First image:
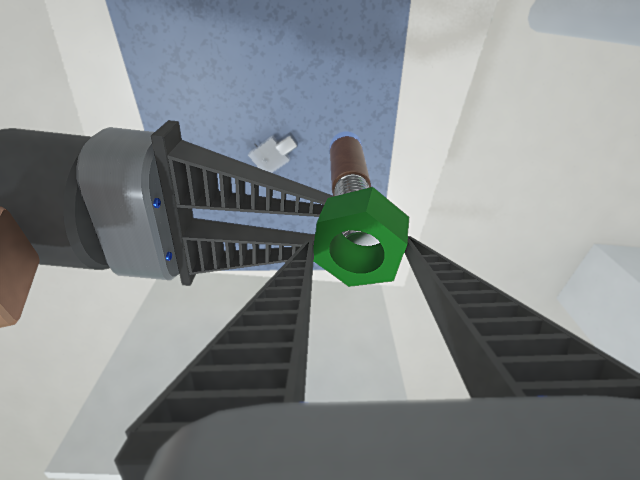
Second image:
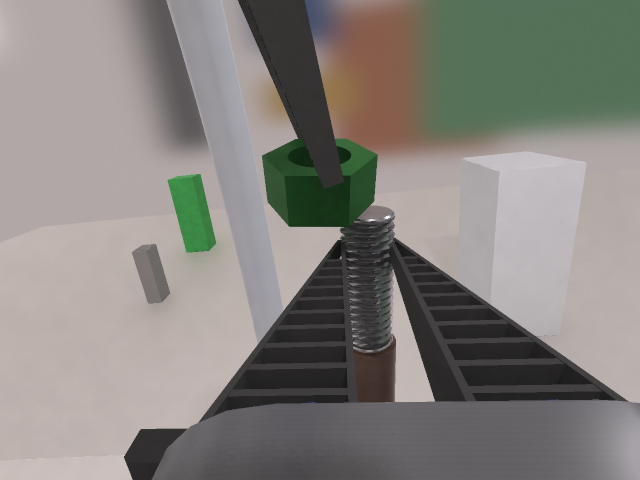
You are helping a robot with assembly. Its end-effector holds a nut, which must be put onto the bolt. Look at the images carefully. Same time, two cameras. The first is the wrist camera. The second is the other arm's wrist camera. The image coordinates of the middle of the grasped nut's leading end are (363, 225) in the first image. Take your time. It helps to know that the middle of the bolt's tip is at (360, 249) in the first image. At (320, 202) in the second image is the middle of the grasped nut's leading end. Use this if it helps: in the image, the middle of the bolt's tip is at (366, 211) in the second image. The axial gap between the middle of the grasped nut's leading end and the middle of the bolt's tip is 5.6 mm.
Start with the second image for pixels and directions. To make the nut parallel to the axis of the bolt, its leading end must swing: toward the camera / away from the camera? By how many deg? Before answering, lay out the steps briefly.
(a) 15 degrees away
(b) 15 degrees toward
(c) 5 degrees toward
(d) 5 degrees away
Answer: Leading end at (320, 202)
10 mm back along its center line: (320, 180)
If it were straight, that would be at (319, 178)
The difference has a component of 1.2 px toward the camera
At about 0.47 px/mm, that's 1.2 / 0.47 = 2.6 mm
Its tail end leans asin(2.6 / 10) = 15° that way, so its leading end points away from the camera
Answer: b
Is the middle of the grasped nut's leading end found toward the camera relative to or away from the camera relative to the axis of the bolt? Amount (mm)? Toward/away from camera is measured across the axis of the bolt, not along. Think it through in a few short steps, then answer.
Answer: The second image: leading end at (320, 202), bolt at (366, 211)
The first image: leading end at (363, 225), bolt at (360, 249)
Let g be the gap along the axis, d the offset away from the second image's camera, and s the offset to the right in the second image
s ≈ -19.2 mm
In the second image it looks 4.3 mm out along the axis: 0.96 g + 0.27 d + 0.02 s = 4.3
In the first image it looks 3.2 mm across the axis (right is positive): 0.95 d - 0.3 s = 3.2
Solving: g = 5.6 mm, d = -2.7 mm
Answer: Toward, 2.7 mm
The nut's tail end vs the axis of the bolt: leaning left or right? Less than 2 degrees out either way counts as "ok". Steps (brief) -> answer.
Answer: Leading end at (320, 202)
10 mm back along its center line: (320, 180)
If it were straight, that would be at (319, 178)
The difference has a component of 1.2 px right
At about 2.48 px/mm, that's 1.2 / 2.48 = 0.5 mm
Its tail end leans asin(0.5 / 10) = 3° that way, so its leading end points left
Answer: Right
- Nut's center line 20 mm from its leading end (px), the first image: (356, 252)
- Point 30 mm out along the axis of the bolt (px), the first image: (366, 291)
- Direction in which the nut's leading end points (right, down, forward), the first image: [0.25, -0.61, 0.75]
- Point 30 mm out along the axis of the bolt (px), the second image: (365, 138)
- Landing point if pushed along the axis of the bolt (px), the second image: (321, 215)
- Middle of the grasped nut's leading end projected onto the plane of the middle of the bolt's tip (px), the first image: (362, 219)
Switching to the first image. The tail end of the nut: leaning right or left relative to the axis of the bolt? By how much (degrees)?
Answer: Left, 14 degrees
